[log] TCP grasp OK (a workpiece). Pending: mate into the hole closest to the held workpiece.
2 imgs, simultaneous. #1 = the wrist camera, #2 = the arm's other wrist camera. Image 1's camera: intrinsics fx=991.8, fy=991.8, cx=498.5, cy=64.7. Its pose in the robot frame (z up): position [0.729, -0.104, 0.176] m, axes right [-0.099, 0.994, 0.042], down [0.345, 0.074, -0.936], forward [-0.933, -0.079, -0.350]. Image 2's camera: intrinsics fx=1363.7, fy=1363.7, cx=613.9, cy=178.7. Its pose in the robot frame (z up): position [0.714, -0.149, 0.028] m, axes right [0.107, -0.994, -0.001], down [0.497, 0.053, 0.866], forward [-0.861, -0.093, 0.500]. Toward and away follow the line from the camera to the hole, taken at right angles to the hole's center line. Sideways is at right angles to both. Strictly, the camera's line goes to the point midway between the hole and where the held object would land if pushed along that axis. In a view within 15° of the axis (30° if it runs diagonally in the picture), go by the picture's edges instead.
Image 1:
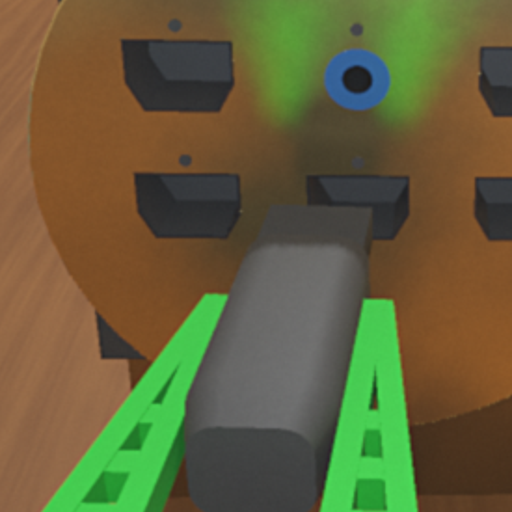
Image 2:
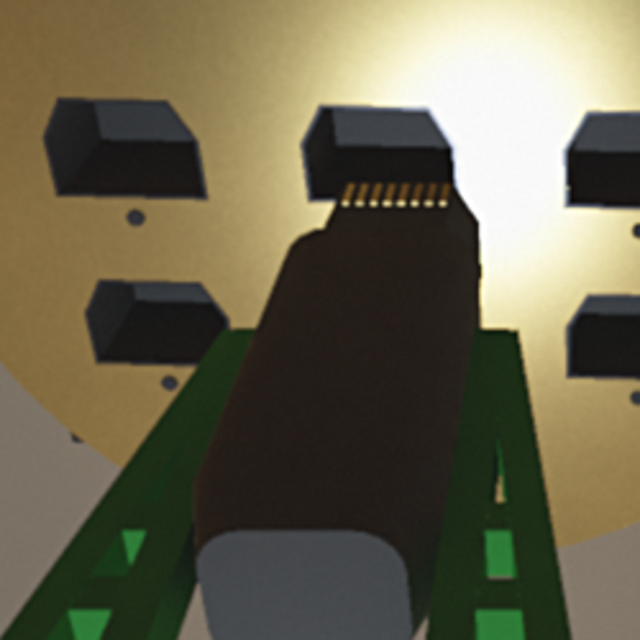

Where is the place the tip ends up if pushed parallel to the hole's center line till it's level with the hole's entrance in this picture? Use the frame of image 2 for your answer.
(424, 170)
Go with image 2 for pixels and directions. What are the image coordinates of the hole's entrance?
(380, 155)
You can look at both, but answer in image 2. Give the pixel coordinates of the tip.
(404, 228)
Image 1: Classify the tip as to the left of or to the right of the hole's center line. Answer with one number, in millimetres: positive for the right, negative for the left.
-5
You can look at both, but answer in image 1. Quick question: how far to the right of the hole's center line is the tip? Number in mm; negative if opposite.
-5
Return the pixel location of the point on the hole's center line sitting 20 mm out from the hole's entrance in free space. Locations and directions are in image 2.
(336, 262)
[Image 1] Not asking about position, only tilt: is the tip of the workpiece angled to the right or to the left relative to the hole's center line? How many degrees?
Right, 2°
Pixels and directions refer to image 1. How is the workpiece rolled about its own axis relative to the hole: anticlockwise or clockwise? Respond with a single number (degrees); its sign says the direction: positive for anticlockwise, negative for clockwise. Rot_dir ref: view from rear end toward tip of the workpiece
0
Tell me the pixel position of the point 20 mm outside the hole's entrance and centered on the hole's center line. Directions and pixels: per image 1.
(347, 275)
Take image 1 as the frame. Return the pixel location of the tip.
(322, 235)
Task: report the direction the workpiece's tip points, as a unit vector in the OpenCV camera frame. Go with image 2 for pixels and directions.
[0.00, -0.48, 0.88]
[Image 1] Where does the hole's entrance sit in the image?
(358, 207)
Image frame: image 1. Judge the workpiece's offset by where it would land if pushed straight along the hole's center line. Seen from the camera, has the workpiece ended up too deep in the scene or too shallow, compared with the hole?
Too shallow
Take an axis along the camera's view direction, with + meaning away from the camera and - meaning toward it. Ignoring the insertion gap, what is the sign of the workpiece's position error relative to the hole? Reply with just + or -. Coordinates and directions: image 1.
-
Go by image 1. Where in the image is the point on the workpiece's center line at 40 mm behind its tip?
(267, 421)
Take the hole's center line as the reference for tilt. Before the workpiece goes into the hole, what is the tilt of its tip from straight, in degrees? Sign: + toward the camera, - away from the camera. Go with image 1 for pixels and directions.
+2°
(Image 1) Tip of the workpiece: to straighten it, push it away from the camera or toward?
Away
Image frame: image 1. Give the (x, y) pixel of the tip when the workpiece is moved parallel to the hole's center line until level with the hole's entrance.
(330, 198)
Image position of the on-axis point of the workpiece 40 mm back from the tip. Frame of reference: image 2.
(328, 517)
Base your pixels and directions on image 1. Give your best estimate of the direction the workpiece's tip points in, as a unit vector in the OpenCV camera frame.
[-0.01, -0.37, 0.93]
